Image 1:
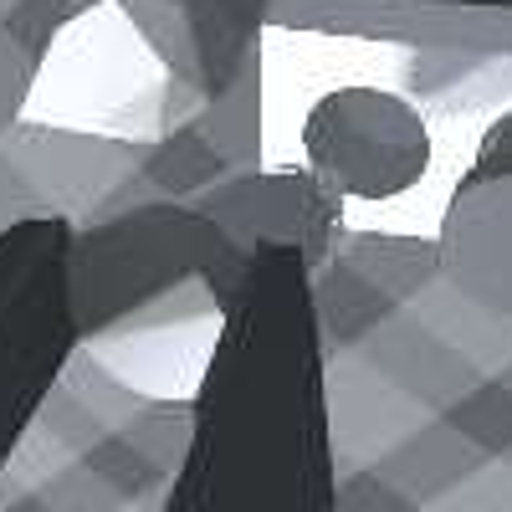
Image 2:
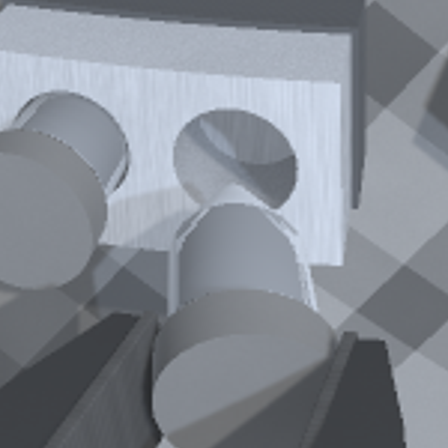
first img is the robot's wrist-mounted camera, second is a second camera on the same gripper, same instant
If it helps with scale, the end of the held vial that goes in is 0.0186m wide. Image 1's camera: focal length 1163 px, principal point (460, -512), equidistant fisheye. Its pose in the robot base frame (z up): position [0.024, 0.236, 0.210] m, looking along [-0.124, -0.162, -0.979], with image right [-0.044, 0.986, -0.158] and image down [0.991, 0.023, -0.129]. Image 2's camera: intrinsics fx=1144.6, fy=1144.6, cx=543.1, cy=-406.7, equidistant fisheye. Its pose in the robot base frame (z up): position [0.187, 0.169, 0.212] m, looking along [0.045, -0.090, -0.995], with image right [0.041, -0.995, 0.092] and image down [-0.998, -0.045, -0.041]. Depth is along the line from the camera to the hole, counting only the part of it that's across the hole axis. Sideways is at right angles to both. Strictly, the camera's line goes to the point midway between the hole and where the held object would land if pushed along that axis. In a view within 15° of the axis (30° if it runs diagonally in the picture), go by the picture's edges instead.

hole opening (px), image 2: (234, 165)
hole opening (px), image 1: (365, 144)
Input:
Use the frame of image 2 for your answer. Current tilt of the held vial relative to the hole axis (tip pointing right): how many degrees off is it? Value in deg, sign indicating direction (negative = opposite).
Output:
-12
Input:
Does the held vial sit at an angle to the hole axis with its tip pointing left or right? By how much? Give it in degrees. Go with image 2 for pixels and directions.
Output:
12 degrees left
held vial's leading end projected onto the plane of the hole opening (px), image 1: (353, 147)
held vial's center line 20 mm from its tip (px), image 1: (263, 232)
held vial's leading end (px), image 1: (332, 182)
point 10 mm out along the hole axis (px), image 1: (349, 170)
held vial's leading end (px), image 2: (232, 197)
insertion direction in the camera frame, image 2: [-0.09, 0.04, 0.99]
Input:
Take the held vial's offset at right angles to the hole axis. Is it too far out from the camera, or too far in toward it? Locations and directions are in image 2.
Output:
Too far in toward the camera, 1.5 mm.
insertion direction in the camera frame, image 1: [0.16, 0.13, 0.98]
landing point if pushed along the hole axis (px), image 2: (245, 160)
